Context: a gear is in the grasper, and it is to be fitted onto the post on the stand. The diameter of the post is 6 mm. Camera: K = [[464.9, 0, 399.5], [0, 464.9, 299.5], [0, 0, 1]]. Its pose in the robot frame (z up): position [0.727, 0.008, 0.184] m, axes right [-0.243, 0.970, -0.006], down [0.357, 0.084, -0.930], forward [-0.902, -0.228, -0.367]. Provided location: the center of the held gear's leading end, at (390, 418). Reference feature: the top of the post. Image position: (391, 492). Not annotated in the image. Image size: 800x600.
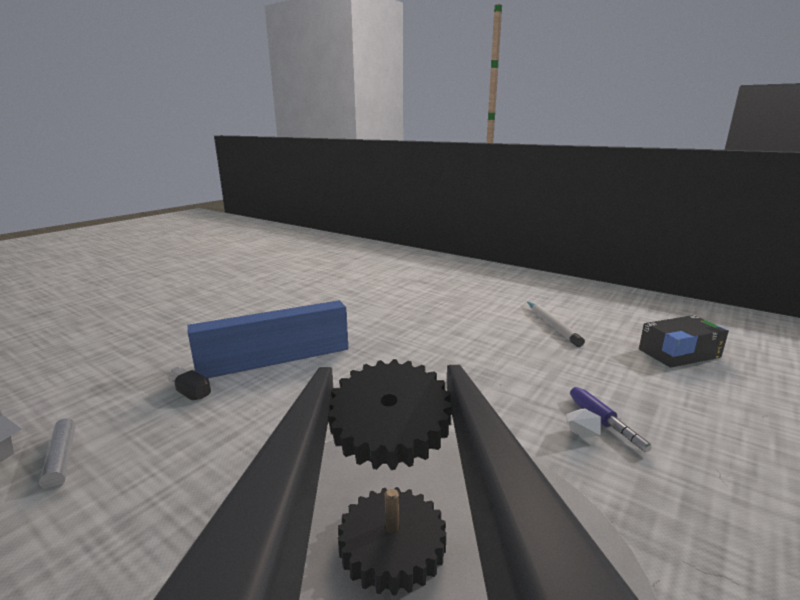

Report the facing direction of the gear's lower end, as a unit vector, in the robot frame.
[-0.21, -0.01, -0.98]
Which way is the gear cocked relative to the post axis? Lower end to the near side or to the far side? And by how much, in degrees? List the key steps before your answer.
If it were straight, the gear would be seen about 54° from end-on
It's seen about 42° from end-on
Its top leans 54 - 42 = 12° to the near side, so its lower end points to the far side
Answer: Far side, 12 degrees
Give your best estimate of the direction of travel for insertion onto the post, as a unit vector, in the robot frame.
[0.00, 0.00, -1.00]
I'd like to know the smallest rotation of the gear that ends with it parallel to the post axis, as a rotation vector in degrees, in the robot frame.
[0, -12, 0]
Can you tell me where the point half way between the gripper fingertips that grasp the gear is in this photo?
(389, 376)
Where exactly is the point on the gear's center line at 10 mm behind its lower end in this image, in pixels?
(389, 400)
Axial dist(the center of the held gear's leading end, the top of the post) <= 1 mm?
No
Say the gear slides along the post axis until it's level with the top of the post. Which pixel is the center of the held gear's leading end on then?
(391, 492)
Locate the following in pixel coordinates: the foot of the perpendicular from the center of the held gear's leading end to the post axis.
(390, 418)
